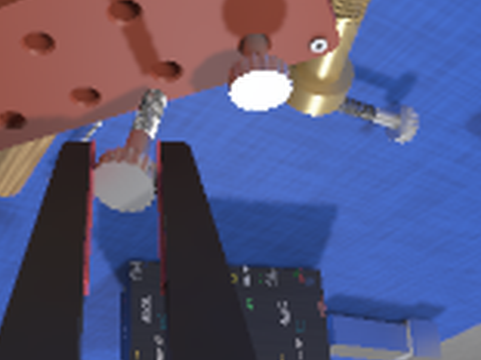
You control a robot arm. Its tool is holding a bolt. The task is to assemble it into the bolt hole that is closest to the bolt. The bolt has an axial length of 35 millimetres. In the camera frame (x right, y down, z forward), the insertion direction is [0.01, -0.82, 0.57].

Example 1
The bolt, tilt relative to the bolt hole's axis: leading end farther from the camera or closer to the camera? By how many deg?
farther, 18 degrees

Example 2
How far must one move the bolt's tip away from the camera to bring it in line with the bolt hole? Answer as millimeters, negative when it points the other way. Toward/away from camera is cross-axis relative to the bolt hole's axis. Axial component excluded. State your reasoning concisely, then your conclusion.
Leading end at x=155, y=97, bolt hole at x=166, y=71
Gap along the axis ≈ 4.9 mm
Pushed straight in, it lands at x=155, y=82
Its miss has a component of 10.5 px farther from the camera
Scale that way ≈ 2.54 px/mm
Offset = 10.5 / 2.54 = 4.1 mm
=> -4.1

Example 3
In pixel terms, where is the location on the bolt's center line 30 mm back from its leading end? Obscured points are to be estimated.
x=128, y=172

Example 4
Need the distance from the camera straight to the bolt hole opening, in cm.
18.1 cm

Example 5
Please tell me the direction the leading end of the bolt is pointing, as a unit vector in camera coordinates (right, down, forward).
[0.23, -0.59, 0.77]

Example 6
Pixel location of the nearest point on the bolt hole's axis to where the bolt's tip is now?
x=167, y=87
